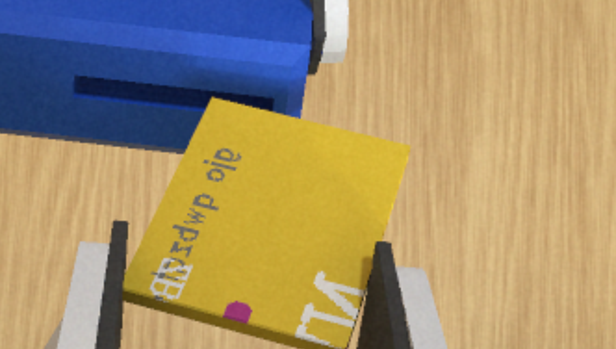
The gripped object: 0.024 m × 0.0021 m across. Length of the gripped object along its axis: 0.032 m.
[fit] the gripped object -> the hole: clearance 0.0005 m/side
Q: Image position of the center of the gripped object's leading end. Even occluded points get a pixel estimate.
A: (309, 126)
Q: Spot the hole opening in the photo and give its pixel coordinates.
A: (173, 97)
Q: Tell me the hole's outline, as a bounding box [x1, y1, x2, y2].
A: [73, 75, 274, 119]
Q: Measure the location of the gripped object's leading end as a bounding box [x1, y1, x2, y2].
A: [211, 96, 411, 158]
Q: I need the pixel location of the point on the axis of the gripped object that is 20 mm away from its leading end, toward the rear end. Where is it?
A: (262, 243)
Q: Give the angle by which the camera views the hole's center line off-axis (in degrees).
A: 30
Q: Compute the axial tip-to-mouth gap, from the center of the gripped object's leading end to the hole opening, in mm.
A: 9.7
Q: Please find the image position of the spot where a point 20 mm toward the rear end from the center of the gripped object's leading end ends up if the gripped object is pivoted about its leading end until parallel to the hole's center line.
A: (305, 223)
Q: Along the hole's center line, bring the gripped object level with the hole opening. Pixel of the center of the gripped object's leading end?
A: (311, 87)
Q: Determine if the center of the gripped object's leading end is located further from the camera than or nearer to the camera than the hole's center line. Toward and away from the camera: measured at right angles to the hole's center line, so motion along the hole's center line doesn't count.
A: nearer
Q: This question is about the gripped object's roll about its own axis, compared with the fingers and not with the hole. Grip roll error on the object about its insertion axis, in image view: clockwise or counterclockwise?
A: counterclockwise
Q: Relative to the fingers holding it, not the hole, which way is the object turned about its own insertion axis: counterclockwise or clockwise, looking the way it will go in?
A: Counterclockwise
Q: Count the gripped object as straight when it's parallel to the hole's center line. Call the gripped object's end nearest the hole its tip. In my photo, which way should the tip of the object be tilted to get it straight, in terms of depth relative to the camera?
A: Away from the camera
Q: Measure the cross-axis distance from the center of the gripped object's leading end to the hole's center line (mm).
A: 17.2
